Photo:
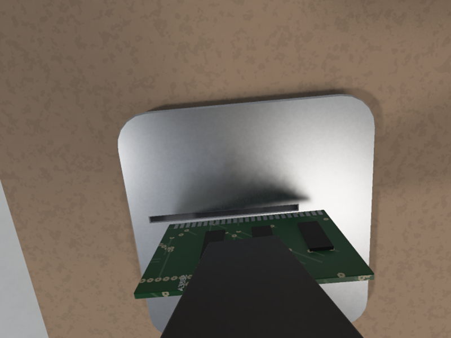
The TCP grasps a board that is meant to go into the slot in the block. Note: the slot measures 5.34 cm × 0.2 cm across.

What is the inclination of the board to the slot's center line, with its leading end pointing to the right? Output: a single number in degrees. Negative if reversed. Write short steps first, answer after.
Leading end at (245, 218)
10 mm back along its center line: (246, 232)
If it were straight, that would be at (247, 232)
The difference has a component of 1.0 px to the left
At about 3.25 px/mm, that's 1.0 / 3.25 = 0.3 mm
Its back end leans asin(0.3 / 10) = 2° that way, so its leading end points to the right
Answer: 2
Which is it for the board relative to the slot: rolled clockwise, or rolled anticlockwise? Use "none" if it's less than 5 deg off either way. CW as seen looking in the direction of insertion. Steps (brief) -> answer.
Across its leading end, its midline runs from (171, 226) to (321, 211)
Matched to the slot, that would run from (171, 224) to (321, 213)
So it's rolled about 2° anticlockwise
Answer: none
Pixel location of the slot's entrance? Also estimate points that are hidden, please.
(223, 213)
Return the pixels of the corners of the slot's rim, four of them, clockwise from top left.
(150, 217), (297, 204), (297, 210), (151, 222)
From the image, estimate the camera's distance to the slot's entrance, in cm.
10.1 cm
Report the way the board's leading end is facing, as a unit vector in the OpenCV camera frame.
[0.03, -0.26, 0.97]
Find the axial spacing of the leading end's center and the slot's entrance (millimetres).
4.6 mm
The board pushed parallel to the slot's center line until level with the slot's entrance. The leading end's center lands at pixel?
(244, 213)
